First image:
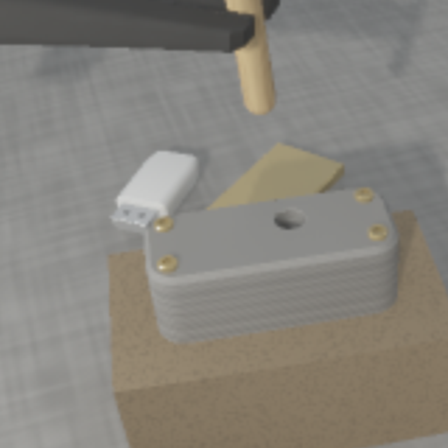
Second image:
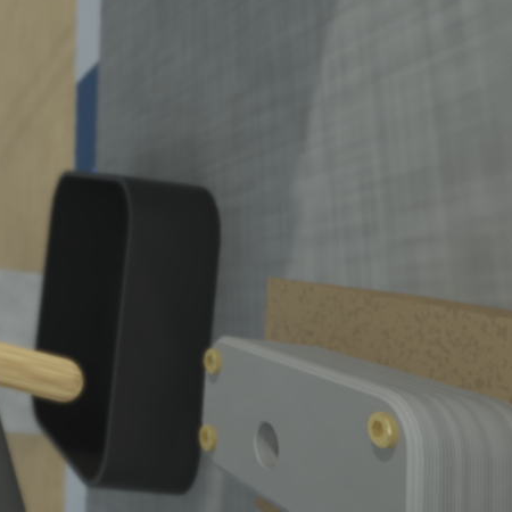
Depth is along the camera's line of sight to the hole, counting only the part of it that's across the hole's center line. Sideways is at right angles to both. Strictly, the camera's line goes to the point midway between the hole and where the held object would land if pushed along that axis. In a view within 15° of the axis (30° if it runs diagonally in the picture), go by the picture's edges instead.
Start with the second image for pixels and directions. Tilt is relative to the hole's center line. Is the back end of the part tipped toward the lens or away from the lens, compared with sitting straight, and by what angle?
Toward the lens, 6°
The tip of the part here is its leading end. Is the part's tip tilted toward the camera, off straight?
No.
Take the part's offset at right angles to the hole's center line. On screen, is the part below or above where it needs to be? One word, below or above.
above
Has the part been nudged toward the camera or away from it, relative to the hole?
Toward it
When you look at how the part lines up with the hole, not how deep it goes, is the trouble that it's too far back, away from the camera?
No
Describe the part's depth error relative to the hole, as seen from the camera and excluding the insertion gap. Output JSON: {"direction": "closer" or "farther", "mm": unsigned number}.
{"direction": "closer", "mm": 6.8}
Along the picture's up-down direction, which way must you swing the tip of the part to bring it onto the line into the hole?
Upward
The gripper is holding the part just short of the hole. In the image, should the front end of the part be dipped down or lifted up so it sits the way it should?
up
